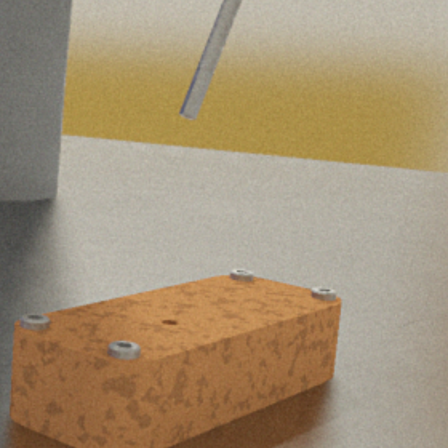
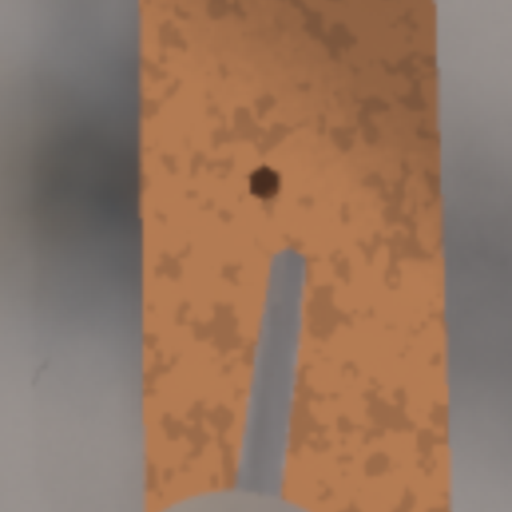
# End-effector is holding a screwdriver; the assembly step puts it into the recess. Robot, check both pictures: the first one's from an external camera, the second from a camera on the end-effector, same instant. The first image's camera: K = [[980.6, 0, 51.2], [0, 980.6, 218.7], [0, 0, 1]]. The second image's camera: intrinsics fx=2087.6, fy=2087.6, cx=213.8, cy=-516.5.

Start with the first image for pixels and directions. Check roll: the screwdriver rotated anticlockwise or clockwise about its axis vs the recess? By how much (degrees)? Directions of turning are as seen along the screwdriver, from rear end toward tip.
Can't tell exactly from this view: somewhere between 22° clockwise and 7° anticlockwise. I'd look again from closer, or from another side.

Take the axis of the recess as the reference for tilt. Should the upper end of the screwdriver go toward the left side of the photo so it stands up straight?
Yes

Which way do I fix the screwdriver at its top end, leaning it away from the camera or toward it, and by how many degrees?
Toward the camera, 10°

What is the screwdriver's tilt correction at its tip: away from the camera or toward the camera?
The tip needs 10° away from the camera.

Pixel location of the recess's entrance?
(169, 322)

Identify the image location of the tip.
(186, 117)

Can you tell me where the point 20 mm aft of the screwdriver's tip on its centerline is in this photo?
(223, 24)

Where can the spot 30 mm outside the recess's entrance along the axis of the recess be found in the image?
(181, 180)

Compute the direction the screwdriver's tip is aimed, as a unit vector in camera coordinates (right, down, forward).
[-0.36, 0.93, 0.03]

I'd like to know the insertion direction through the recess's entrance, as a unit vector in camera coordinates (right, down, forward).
[-0.06, 0.98, 0.17]

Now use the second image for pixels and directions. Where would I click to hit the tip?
(289, 264)

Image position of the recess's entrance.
(264, 183)

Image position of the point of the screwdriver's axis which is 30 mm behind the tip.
(262, 459)

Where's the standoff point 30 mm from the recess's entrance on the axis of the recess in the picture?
(280, 235)

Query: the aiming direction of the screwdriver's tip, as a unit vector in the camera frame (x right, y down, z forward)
[0.11, -0.15, 0.98]

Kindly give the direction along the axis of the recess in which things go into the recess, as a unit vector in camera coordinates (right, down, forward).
[-0.03, 0.16, 0.99]

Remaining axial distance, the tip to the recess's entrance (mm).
43 mm

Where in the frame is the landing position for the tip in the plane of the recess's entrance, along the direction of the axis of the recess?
(264, 184)

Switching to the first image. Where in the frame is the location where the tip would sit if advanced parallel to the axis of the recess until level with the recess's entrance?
(170, 322)
